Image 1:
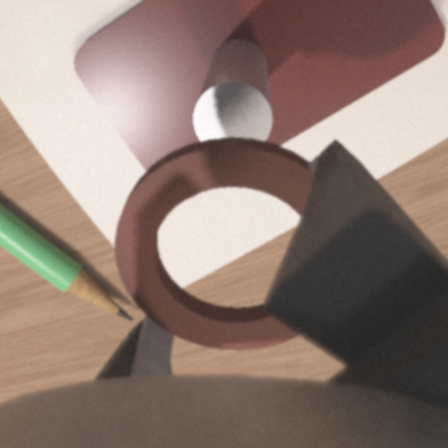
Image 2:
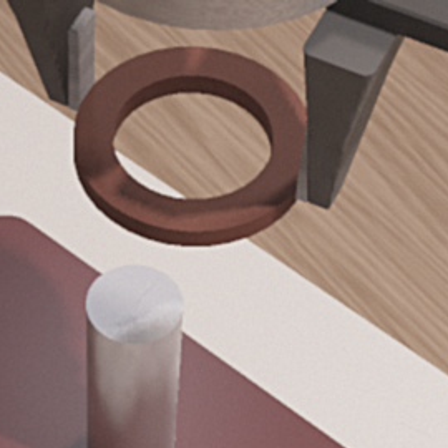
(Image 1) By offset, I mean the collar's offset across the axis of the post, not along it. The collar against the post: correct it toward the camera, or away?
toward the camera
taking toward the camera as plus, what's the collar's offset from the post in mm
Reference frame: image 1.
-11.0 mm
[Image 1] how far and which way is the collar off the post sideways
2.2 mm right
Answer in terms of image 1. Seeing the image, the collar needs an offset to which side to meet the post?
The left
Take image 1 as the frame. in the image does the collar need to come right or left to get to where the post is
left
